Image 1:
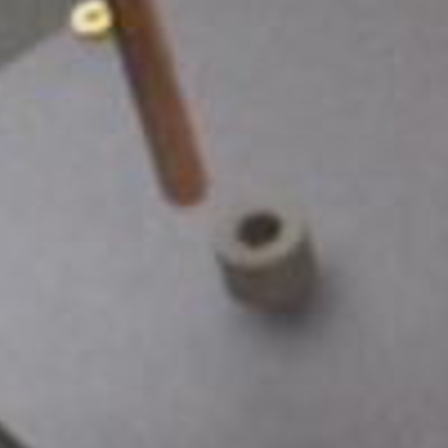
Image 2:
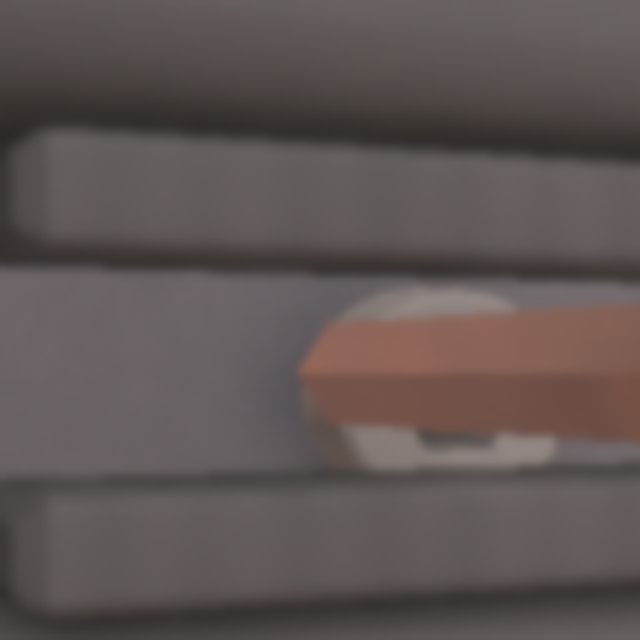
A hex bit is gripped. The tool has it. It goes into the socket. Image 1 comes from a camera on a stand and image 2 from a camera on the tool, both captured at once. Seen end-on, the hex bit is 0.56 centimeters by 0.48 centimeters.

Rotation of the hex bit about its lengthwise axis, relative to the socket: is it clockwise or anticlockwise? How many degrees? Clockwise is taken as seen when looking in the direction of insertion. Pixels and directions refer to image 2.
0.0°

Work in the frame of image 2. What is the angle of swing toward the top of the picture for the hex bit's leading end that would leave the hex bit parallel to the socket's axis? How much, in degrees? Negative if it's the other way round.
2.7

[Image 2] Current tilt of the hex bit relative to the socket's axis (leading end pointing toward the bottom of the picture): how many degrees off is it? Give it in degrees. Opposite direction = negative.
2.7

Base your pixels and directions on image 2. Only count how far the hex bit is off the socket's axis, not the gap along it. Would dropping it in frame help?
Yes

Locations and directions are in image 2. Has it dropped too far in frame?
No

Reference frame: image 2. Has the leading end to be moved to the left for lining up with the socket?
no

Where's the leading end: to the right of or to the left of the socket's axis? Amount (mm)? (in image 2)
6.8 mm left
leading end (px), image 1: [187, 194]
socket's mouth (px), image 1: [258, 229]
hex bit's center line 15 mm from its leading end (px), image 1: [159, 102]
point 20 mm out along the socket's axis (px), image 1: [226, 113]
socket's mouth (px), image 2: [460, 401]
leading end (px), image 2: [359, 373]
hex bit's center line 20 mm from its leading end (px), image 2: [488, 373]
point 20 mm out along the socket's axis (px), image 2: [592, 426]
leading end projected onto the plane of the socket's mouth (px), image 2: [318, 366]
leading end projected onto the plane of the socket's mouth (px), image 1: [200, 238]
